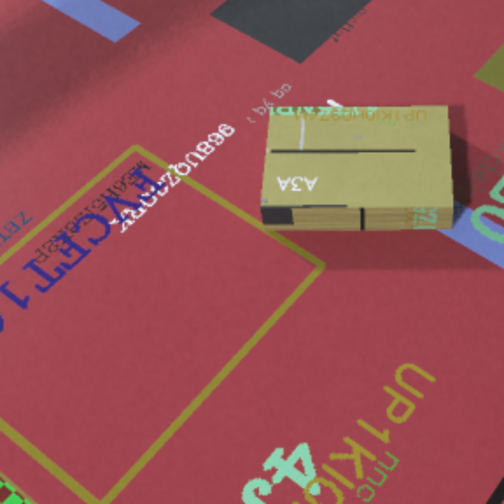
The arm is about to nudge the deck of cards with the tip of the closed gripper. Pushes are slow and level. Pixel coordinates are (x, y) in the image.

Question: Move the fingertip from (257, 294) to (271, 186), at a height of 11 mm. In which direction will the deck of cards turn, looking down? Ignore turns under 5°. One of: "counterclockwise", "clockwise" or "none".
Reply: clockwise
